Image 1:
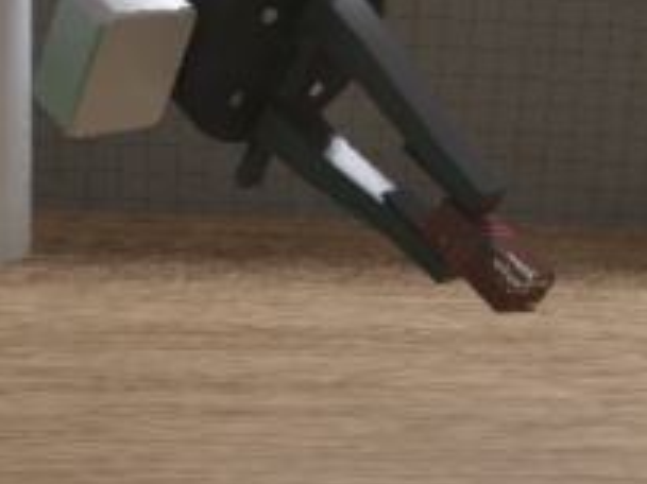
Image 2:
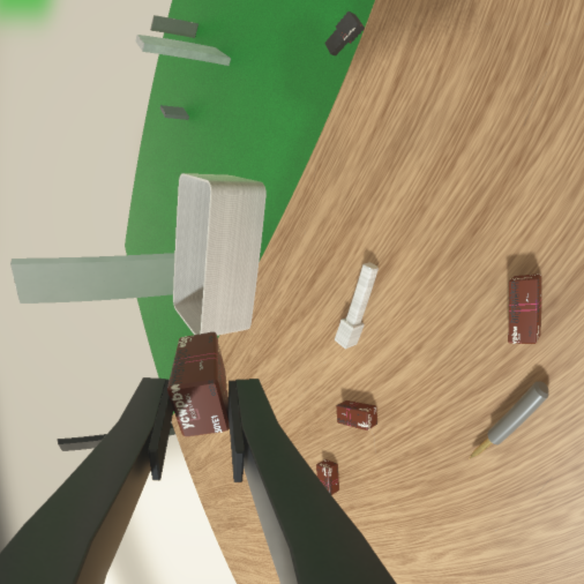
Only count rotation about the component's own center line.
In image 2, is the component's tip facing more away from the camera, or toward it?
away
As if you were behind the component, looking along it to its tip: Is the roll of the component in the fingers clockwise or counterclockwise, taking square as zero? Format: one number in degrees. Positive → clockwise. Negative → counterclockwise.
-12
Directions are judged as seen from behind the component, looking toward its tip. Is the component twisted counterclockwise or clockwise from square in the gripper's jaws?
counterclockwise
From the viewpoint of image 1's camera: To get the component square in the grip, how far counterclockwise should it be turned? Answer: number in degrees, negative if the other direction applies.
12
